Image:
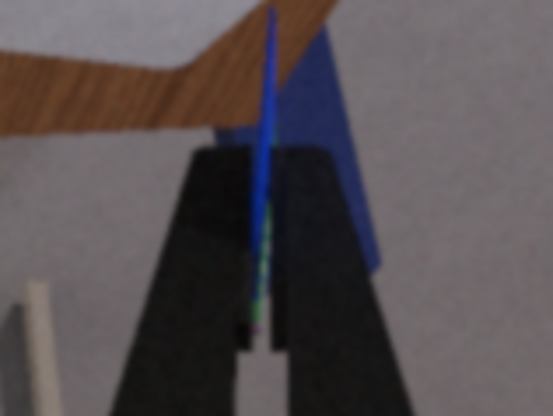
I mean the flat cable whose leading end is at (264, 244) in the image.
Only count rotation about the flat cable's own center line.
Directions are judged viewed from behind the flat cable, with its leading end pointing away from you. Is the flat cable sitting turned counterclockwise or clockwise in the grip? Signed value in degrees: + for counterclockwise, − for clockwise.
-5
